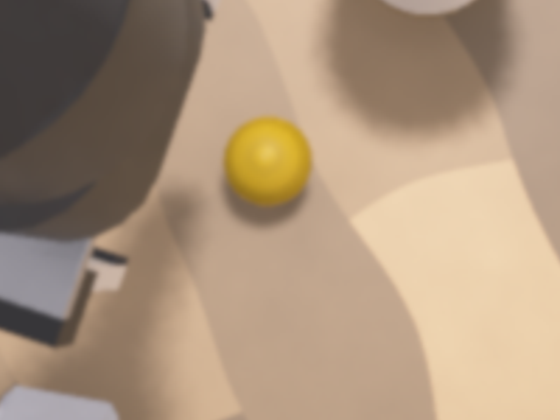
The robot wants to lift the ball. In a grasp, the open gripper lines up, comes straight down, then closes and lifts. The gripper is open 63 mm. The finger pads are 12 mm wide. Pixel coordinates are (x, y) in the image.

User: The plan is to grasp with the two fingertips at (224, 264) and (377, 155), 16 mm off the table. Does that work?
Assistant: No.
